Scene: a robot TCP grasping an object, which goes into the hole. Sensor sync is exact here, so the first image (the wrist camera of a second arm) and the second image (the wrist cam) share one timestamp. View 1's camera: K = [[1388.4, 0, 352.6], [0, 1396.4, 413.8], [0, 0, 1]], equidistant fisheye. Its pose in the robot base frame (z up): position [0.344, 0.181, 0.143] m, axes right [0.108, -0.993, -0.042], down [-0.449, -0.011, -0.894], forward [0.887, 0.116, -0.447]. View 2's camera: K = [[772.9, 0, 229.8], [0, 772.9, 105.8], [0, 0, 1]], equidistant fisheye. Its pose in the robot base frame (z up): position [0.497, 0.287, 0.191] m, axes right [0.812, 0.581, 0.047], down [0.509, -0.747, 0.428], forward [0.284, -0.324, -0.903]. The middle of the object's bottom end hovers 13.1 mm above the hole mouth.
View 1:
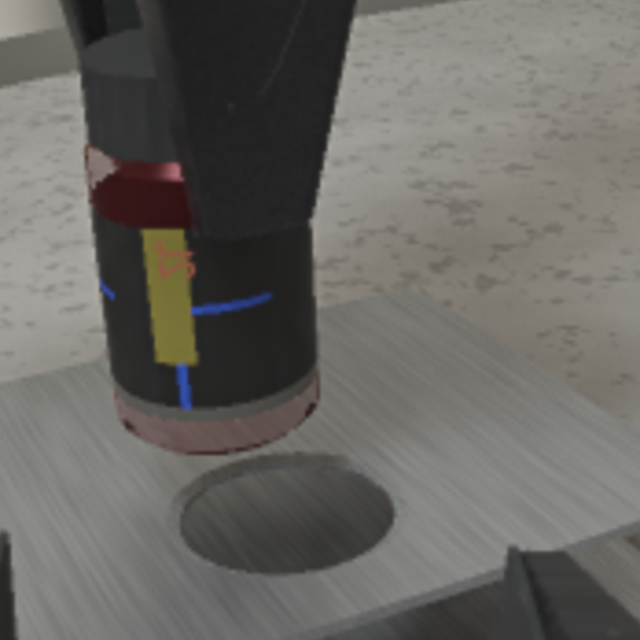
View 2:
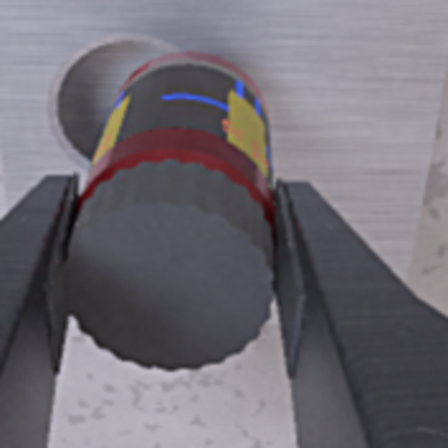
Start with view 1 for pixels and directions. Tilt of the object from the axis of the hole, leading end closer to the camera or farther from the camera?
Farther
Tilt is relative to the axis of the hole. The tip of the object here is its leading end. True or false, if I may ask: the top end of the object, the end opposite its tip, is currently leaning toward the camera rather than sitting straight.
True
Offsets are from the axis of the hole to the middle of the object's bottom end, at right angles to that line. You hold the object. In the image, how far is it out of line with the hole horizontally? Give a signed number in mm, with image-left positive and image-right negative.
+9.2 mm
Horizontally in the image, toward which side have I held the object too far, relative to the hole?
The left.
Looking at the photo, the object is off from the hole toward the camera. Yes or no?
No
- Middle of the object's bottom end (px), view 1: [219, 407]
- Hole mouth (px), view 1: [286, 509]
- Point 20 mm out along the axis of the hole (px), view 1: [277, 393]
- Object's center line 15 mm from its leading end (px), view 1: [210, 322]
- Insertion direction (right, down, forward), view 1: [0.04, 0.89, 0.45]
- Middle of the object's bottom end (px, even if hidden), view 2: [191, 121]
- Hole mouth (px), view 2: [129, 112]
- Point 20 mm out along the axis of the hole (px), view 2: [122, 155]
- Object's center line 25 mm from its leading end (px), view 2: [182, 179]
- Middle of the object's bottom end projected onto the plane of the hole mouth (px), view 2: [191, 95]
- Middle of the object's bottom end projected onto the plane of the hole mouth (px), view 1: [225, 479]
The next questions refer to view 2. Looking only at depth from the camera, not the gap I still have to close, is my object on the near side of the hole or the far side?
It's on the near side.
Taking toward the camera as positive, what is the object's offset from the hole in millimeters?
5.6 mm
